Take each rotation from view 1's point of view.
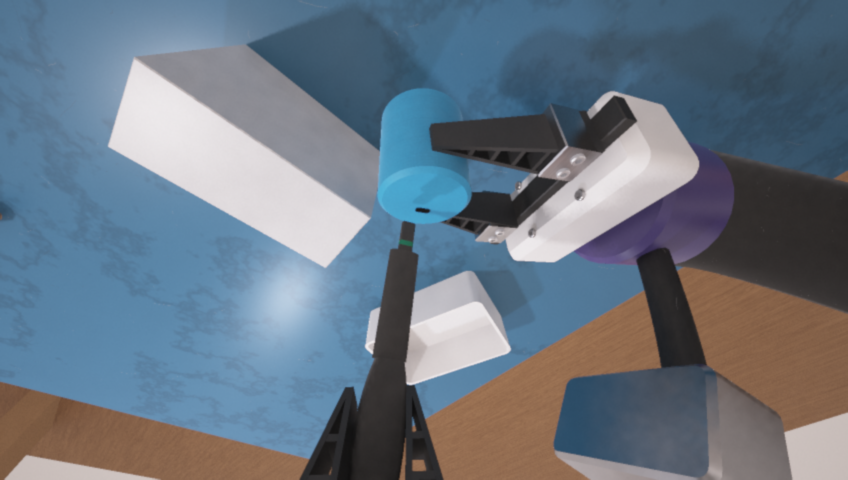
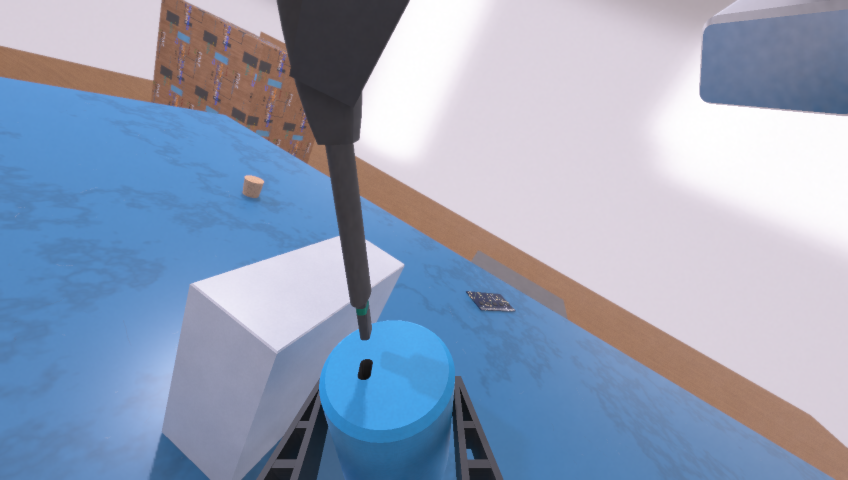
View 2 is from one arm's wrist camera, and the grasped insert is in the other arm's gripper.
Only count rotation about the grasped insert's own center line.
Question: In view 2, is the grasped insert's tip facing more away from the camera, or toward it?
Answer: away
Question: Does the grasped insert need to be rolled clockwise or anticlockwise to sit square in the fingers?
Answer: anticlockwise
